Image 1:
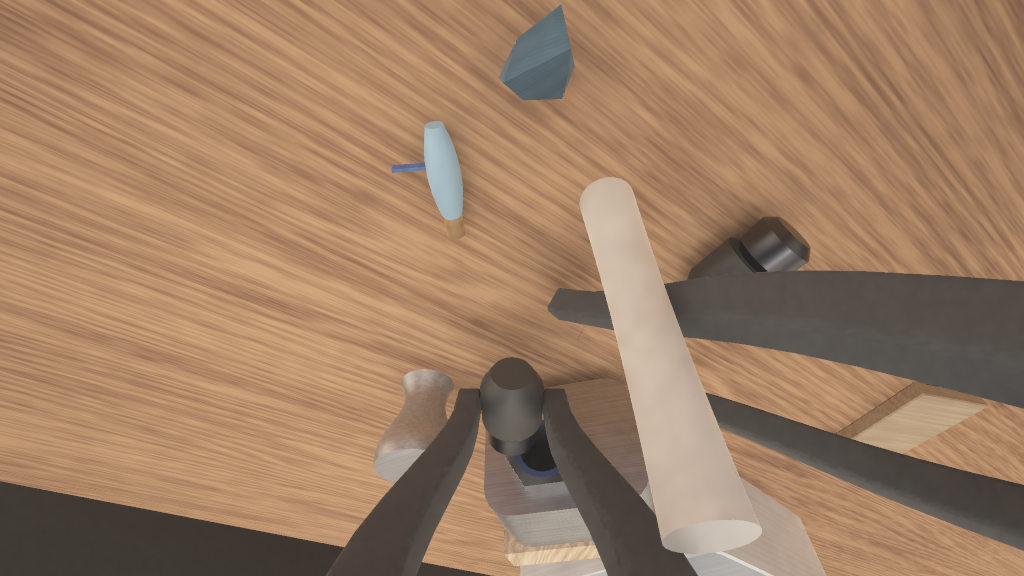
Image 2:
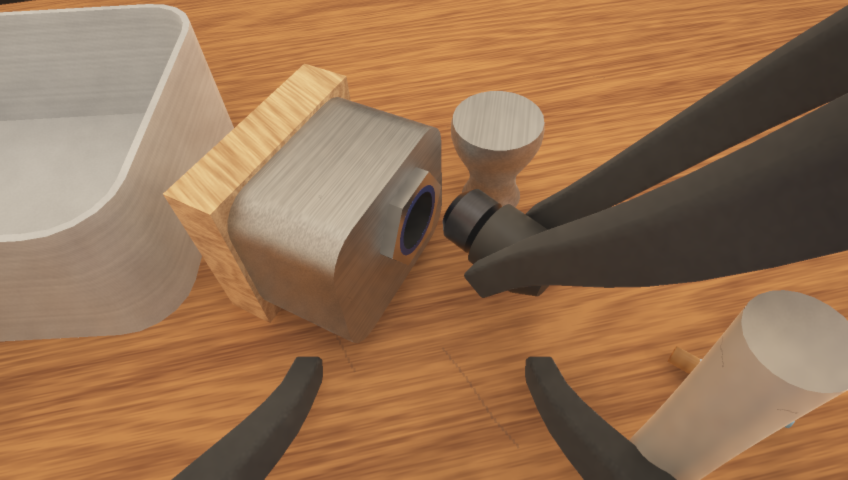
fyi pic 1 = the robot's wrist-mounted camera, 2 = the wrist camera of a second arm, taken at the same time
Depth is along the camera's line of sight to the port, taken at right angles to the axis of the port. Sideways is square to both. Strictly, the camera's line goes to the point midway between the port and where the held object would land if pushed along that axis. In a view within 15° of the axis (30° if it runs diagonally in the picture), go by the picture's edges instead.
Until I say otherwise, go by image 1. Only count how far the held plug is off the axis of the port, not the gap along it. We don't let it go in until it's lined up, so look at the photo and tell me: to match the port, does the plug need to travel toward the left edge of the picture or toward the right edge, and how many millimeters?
Toward the right edge, 9.3 mm
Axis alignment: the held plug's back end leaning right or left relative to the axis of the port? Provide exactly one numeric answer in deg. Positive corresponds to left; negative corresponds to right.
-15
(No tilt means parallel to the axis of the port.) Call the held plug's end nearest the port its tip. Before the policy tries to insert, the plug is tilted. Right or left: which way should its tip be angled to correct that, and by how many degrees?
Right, 15 degrees
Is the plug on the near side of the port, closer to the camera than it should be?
No
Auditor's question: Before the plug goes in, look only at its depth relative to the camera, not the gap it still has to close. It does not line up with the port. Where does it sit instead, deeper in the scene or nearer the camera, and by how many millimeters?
Deeper in the scene, 5.1 mm
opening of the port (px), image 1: (543, 447)
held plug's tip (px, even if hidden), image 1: (512, 437)
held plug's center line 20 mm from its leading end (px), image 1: (512, 404)
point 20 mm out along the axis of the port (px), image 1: (532, 420)
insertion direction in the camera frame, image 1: [0.25, 0.70, 0.66]
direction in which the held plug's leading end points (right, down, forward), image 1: [0.00, 0.78, 0.62]
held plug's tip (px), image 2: (455, 208)
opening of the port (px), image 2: (418, 220)
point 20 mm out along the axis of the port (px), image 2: (477, 243)
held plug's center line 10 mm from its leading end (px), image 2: (480, 226)
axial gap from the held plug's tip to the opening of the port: 8.0 mm
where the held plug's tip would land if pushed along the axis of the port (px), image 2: (433, 200)
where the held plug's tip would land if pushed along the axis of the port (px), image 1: (517, 447)
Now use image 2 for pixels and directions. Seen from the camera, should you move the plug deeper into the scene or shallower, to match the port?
Shallower
